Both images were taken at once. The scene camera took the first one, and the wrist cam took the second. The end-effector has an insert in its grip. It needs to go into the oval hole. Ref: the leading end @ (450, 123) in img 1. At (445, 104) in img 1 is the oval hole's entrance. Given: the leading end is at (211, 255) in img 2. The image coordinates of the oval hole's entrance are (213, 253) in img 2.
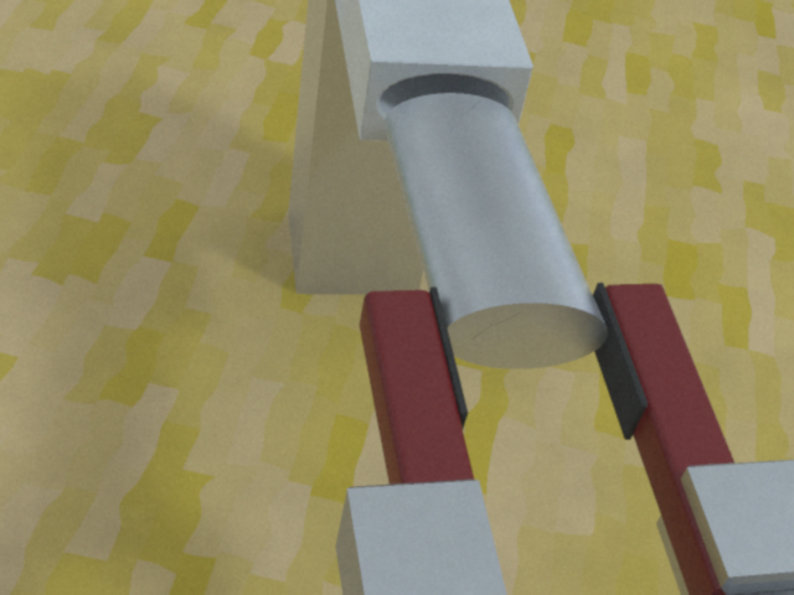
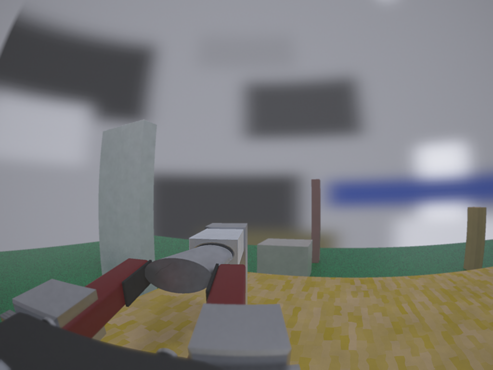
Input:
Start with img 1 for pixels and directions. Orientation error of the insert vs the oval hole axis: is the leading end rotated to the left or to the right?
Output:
left
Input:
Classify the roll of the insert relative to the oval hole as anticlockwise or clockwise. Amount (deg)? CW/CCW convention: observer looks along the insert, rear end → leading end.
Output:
0 degrees
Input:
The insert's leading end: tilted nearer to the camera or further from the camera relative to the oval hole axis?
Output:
further
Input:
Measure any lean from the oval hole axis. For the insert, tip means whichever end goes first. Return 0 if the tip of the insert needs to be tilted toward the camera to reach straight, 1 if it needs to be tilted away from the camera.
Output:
0
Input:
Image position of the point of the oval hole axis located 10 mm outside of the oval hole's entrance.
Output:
(451, 126)
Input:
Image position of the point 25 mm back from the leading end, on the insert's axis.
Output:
(468, 174)
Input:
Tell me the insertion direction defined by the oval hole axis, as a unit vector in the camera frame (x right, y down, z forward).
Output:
[-0.13, -0.69, 0.71]
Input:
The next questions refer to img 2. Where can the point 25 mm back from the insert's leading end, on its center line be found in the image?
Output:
(204, 259)
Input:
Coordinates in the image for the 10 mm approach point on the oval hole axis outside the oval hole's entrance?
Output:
(210, 255)
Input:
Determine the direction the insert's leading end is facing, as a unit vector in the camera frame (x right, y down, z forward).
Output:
[0.05, 0.17, 0.98]
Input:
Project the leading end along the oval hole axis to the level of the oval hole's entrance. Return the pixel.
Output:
(213, 253)
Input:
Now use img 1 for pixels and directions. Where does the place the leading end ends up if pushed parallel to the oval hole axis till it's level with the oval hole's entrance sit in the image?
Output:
(445, 104)
